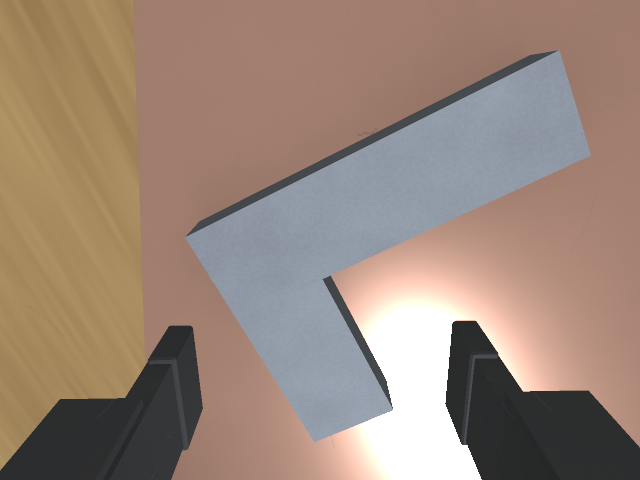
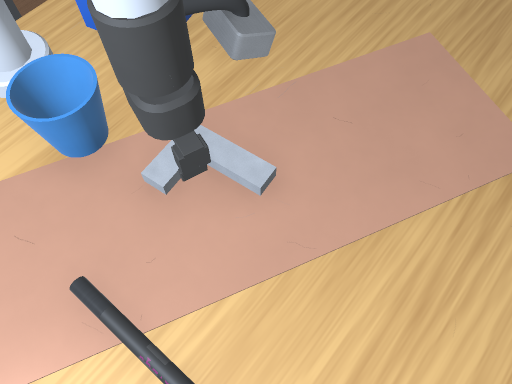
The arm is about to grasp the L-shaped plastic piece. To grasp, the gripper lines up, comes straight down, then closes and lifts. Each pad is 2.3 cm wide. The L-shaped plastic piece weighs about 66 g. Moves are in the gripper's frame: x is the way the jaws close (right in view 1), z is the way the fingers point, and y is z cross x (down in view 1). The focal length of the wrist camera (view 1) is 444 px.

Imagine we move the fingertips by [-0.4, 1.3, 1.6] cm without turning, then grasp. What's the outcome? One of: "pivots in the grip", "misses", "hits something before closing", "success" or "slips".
misses

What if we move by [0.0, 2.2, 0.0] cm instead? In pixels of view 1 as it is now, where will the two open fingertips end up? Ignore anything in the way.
[207, 436] and [442, 432]

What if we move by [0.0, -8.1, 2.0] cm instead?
[184, 37] and [450, 32]
